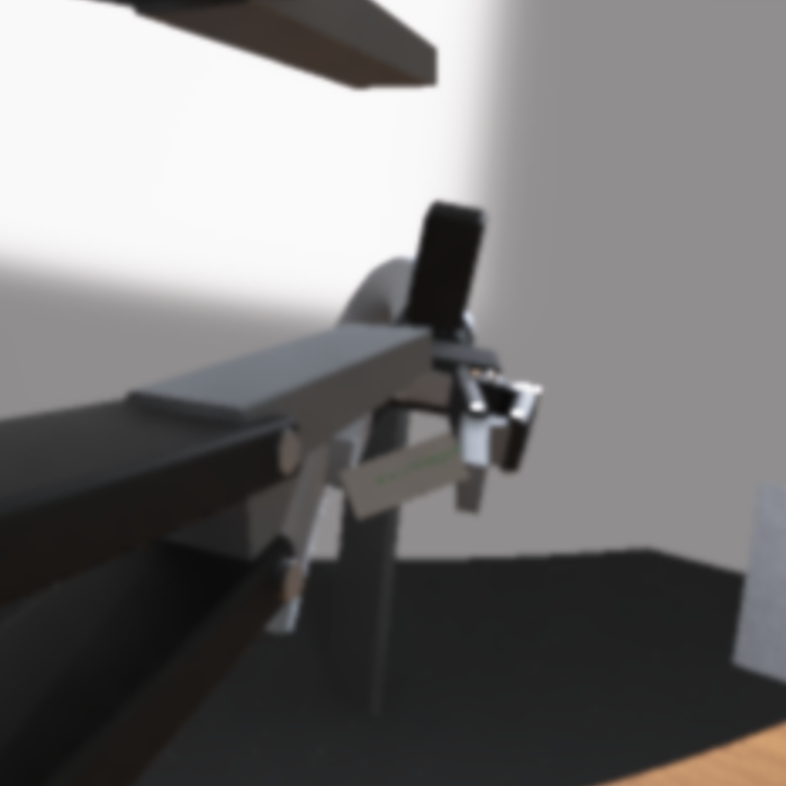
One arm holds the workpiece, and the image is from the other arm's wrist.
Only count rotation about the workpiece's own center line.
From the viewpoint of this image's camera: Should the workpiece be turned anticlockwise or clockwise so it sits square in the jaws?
Clockwise

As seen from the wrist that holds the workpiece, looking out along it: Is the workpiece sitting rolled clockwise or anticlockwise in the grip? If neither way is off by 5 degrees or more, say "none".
Clockwise
